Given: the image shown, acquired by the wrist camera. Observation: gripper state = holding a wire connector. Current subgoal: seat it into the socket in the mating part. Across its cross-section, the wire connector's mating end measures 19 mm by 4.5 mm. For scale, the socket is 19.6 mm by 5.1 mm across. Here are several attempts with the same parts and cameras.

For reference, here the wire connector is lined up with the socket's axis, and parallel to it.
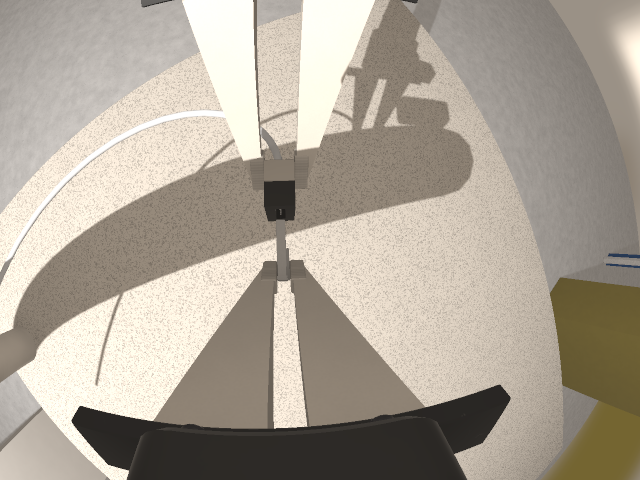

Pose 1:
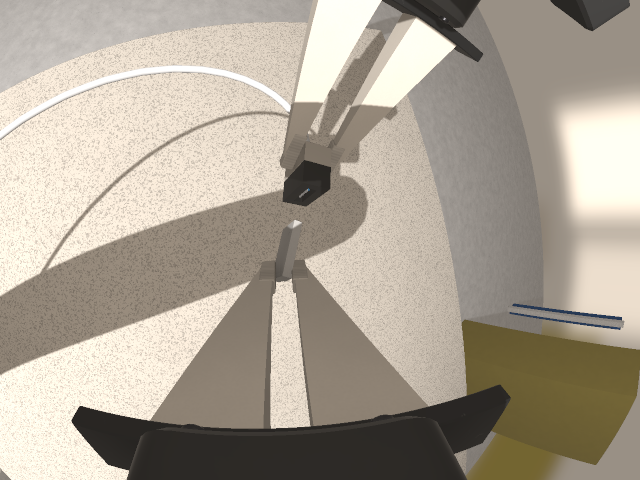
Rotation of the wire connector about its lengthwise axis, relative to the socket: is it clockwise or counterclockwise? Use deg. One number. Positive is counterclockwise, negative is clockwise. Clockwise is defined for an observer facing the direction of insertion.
1

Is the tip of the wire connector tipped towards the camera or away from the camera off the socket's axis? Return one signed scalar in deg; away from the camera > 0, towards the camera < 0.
5
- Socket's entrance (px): (304, 195)

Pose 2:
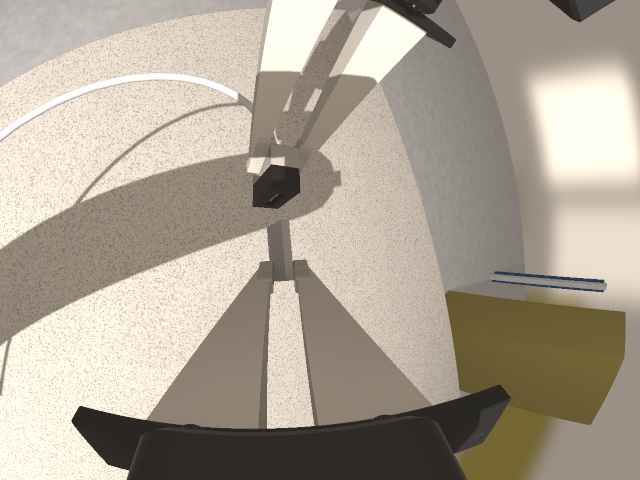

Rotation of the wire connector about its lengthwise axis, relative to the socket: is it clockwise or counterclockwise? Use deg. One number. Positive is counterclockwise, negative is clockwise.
-3

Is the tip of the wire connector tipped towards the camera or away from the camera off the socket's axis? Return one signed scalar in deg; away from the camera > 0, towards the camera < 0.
-3
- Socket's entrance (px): (274, 200)

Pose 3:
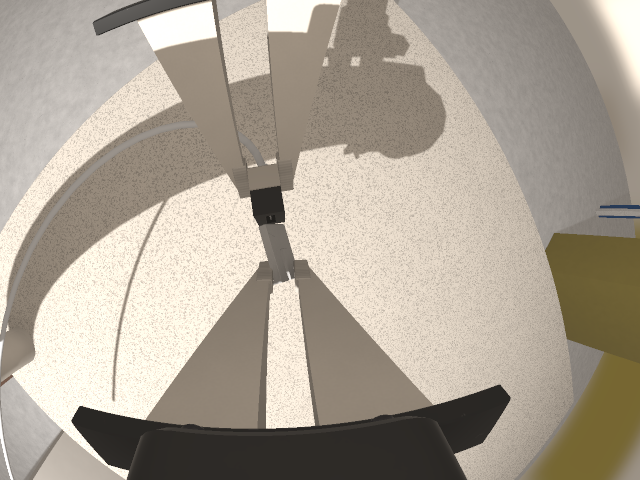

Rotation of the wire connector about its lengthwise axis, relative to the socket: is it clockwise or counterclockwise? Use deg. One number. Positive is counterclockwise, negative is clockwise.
31
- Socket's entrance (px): (270, 219)
